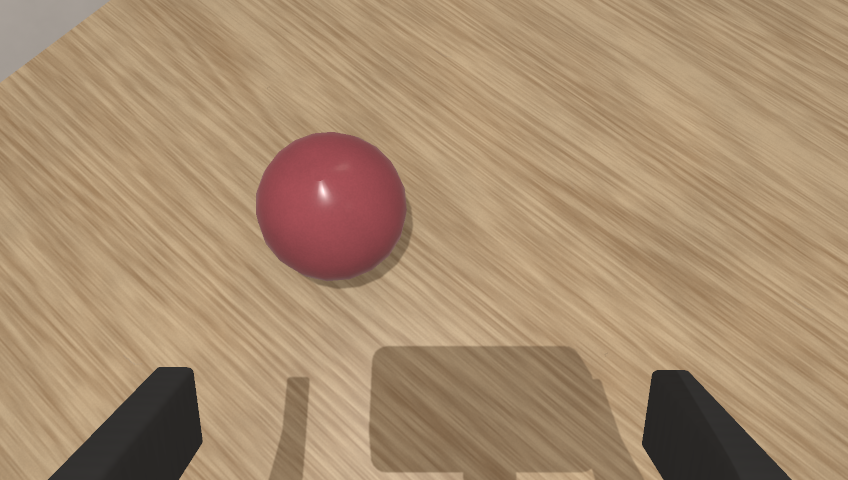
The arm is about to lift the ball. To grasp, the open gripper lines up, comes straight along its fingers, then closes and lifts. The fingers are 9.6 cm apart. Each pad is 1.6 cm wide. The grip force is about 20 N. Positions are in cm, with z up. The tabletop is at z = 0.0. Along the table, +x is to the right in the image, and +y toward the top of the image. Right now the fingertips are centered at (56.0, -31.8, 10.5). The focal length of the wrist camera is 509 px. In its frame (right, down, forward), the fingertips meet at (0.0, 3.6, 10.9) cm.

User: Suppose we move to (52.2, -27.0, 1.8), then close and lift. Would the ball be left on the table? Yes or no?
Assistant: Yes

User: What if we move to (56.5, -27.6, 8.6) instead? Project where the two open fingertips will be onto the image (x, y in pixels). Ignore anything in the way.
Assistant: (266, 249) and (612, 251)

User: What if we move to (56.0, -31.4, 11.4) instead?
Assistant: (181, 385) and (663, 388)

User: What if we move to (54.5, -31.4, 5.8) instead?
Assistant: (216, 395) and (532, 397)

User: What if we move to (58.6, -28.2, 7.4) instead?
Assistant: (350, 280) and (674, 282)
